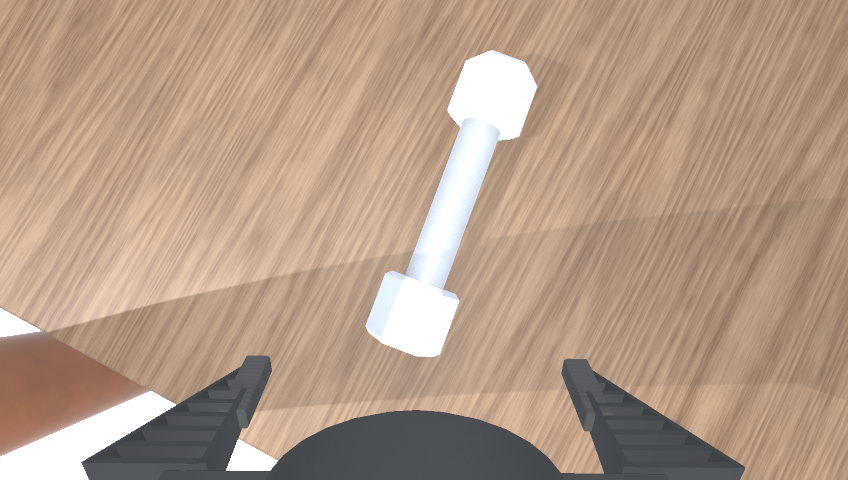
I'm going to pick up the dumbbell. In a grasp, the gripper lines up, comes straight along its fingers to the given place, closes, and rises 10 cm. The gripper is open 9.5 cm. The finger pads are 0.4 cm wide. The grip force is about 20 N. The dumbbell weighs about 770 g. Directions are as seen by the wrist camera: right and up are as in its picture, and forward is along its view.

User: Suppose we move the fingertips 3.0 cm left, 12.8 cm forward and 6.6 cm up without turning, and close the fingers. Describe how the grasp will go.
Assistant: A finger hits the dumbbell on the way in.

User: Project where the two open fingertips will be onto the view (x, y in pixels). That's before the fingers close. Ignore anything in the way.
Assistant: (292, 196) and (449, 198)

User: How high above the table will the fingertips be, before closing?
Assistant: 1.7 cm
